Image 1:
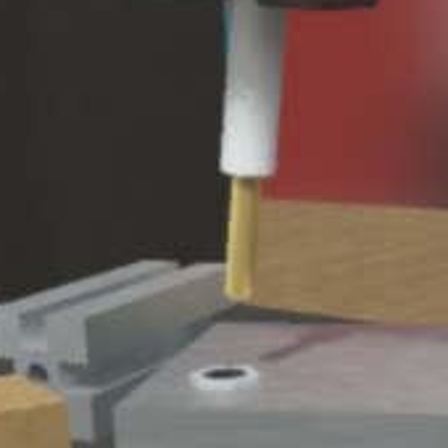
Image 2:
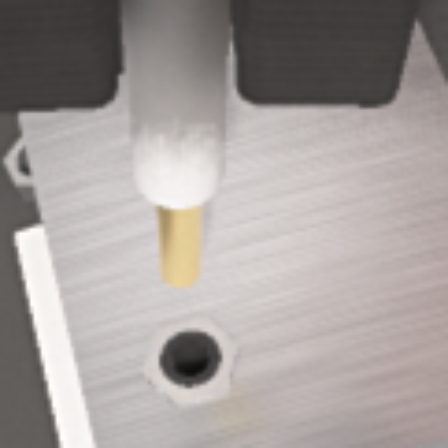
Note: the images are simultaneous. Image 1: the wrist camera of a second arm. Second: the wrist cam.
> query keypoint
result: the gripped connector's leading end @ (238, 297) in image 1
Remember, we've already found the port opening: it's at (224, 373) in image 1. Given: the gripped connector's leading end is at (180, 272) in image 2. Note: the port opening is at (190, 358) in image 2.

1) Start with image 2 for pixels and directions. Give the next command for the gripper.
Swing the gripped connector's upper end 7° left and 3° farther from the camera, pivoting on its tip. Shift the gripped connector 0.16 cm left and 0.41 cm closer to the camera. Then guide it straight in.
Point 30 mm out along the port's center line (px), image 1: (214, 159)
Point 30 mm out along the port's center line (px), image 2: (138, 204)
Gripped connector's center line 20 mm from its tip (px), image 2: (178, 157)
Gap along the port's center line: 1.02 cm
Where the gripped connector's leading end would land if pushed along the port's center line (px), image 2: (194, 319)
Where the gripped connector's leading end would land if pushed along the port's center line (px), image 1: (242, 367)

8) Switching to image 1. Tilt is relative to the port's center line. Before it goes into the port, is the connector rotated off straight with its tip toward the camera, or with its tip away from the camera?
It's rotated with its tip away from the camera.

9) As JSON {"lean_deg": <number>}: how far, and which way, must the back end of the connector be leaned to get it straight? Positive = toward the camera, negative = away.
{"lean_deg": -4}

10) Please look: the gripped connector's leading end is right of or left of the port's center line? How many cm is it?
0.25 cm right

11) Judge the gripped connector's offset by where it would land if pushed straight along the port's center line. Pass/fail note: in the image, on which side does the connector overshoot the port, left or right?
Right
